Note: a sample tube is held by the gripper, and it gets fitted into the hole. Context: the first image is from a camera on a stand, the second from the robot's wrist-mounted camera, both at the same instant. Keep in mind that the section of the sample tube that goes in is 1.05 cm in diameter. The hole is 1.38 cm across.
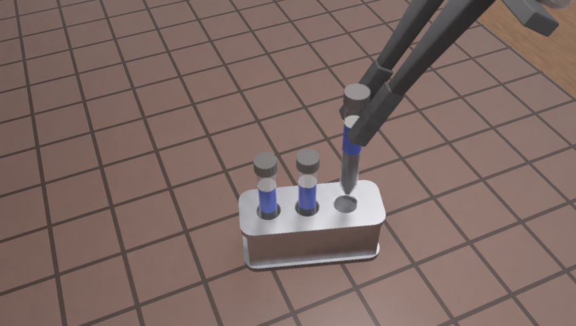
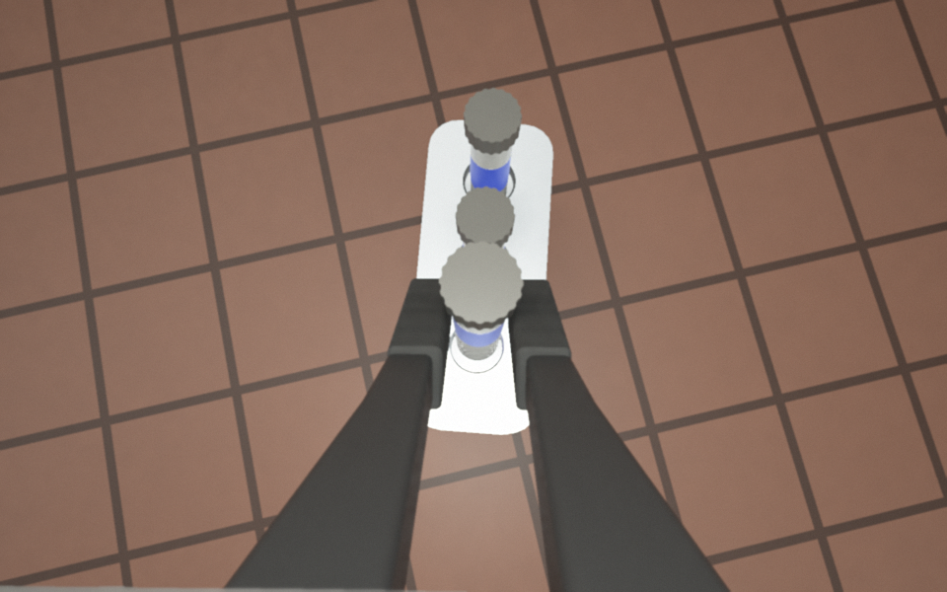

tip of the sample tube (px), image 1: (347, 194)
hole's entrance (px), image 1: (345, 203)
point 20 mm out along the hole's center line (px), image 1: (347, 181)
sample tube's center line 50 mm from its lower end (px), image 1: (353, 132)
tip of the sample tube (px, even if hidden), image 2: (477, 344)
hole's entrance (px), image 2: (476, 345)
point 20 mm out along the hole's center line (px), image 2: (477, 335)
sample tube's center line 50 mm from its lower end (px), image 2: (479, 311)
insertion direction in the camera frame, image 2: [0.00, 0.19, 0.98]
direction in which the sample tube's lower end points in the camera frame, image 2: [0.00, 0.19, 0.98]
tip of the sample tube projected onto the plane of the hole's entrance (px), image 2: (477, 348)
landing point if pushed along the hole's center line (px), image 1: (346, 203)
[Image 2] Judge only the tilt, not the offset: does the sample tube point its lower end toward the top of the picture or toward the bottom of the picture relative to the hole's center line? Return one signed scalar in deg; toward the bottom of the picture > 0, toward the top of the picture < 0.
0
